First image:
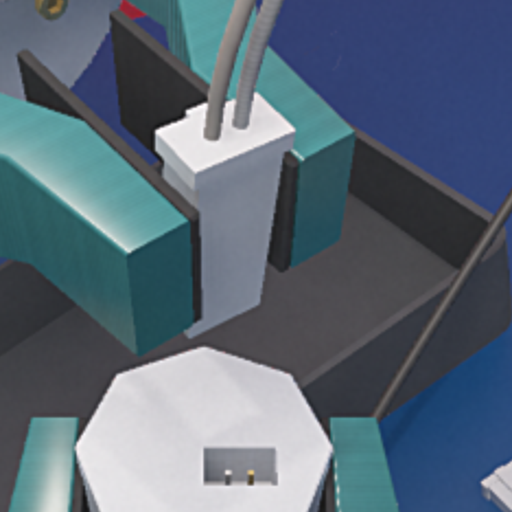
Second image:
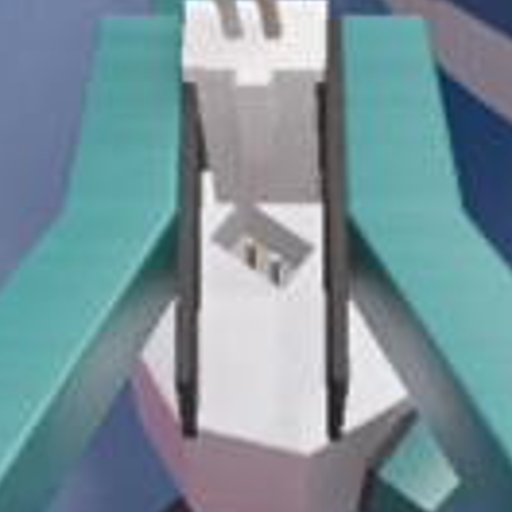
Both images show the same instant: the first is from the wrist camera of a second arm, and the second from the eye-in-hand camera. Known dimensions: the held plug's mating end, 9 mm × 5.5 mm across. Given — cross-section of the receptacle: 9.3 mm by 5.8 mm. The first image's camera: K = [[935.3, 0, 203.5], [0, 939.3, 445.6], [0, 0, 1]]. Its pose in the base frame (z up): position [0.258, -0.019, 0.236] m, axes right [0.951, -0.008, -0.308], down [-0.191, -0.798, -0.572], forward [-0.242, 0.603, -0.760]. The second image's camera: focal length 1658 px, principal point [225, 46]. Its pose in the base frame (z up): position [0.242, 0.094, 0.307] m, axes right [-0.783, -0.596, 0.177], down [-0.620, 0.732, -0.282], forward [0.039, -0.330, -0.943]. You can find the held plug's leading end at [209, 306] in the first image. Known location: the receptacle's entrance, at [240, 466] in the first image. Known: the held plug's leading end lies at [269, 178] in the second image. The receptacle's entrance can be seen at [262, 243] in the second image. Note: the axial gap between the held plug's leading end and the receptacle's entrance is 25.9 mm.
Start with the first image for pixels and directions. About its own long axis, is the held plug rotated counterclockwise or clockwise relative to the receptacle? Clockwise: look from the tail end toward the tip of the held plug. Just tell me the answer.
Counterclockwise
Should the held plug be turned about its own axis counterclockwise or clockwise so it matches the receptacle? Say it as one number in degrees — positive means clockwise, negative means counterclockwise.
34
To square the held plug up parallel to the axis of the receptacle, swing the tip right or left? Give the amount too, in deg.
Right, 3°
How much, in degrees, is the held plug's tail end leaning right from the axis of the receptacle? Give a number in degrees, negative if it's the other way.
3
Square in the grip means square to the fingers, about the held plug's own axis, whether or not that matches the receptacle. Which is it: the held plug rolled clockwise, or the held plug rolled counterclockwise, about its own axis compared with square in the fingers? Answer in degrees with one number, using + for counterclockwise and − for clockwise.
-2
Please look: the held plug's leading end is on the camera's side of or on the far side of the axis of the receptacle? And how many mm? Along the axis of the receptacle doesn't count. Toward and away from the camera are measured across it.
Far side, 3.7 mm
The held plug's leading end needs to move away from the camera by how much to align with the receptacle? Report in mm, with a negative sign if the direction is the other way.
-3.7
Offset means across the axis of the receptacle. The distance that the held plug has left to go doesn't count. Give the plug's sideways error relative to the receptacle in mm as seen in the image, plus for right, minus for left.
-4.1 mm
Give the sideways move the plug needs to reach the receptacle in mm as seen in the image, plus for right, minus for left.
+4.1 mm
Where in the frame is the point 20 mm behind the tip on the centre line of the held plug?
[223, 154]
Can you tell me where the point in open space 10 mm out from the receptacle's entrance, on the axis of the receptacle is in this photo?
[242, 421]
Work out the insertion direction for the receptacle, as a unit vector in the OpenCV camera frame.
[0.00, 0.54, 0.84]
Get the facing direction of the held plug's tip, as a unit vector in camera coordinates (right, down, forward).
[-0.06, 0.54, 0.84]
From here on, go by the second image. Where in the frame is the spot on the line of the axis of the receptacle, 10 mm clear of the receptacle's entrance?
[261, 200]
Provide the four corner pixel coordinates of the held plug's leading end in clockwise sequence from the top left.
[219, 149], [322, 150], [321, 207], [215, 205]
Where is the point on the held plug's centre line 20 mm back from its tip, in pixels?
[256, 51]
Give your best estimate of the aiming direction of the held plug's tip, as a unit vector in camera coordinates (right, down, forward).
[0.07, 0.54, 0.84]
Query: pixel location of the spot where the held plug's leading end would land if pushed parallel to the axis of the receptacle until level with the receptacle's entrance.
[271, 294]
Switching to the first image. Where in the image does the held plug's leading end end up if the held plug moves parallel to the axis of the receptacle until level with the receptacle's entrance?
[208, 440]
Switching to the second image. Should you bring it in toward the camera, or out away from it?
Out away from it
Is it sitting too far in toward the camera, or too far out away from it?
Too far in toward the camera
